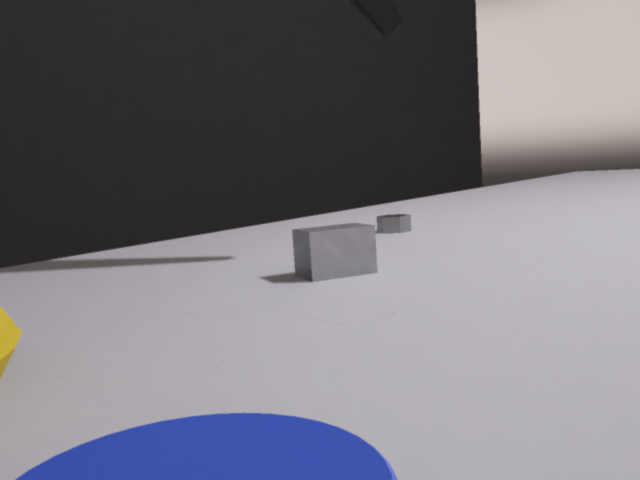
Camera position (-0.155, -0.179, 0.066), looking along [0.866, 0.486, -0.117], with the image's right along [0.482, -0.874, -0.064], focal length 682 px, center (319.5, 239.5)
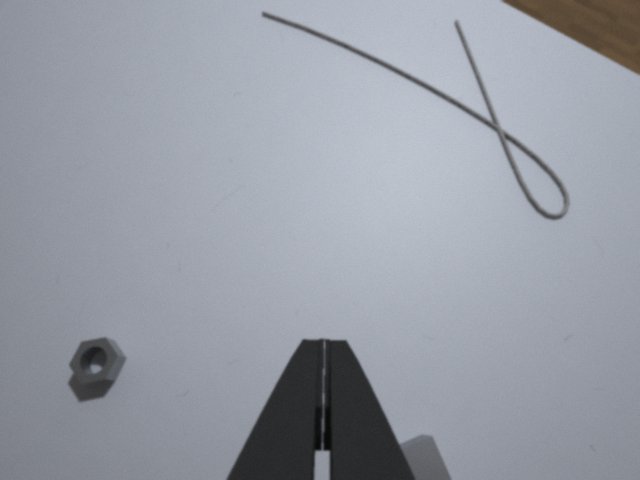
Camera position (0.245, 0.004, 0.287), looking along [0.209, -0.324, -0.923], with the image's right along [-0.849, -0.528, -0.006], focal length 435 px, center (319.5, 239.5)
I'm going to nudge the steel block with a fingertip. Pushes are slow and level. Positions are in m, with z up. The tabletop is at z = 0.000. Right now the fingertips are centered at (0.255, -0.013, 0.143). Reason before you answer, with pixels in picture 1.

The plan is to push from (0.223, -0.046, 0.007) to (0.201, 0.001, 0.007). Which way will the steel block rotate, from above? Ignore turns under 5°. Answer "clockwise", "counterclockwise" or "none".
Center of mass: (334, 251)
Path: (437, 252) to (350, 257)
Looking along the push, its line passes 0.017 m right of the center of mass.
Pushing on the right turns it counterclockwise.
Answer: counterclockwise
